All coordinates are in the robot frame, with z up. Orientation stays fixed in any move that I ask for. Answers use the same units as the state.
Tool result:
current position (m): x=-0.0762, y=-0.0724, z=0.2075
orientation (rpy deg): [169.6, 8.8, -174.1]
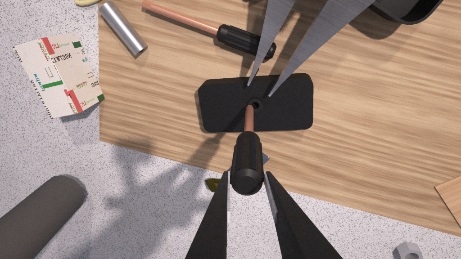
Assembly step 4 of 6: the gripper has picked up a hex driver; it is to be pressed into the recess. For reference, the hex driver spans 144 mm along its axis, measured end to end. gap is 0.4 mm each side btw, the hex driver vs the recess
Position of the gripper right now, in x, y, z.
x=-0.0762, y=-0.0724, z=0.2075
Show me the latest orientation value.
[169.6, 8.8, -174.1]
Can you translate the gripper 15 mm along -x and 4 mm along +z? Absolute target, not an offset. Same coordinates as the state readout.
x=-0.0912, y=-0.0724, z=0.2115
